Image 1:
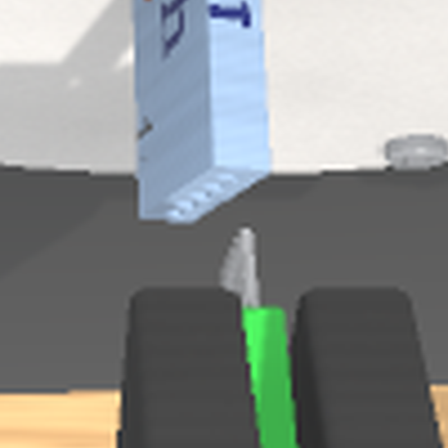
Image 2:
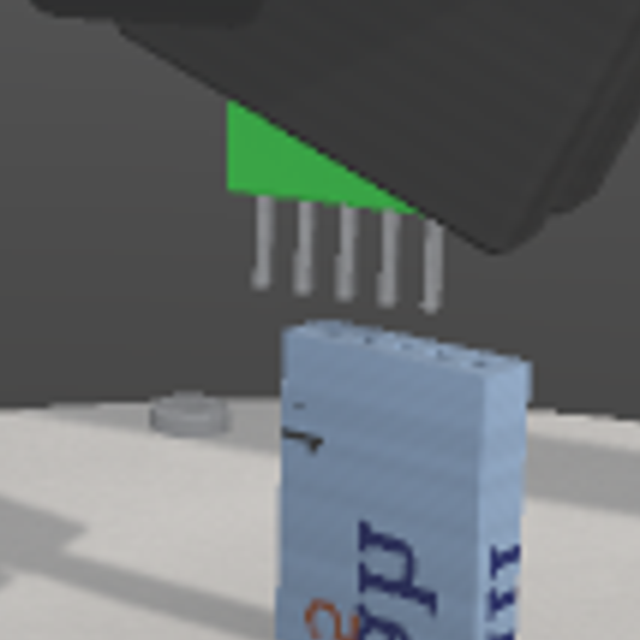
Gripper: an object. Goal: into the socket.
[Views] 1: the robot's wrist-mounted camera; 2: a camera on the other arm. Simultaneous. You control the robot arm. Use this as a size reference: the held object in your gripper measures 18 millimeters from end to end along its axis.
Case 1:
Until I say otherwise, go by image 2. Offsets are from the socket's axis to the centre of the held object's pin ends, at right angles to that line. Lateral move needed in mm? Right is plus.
3.4 mm
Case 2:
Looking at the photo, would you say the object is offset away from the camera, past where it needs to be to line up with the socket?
No
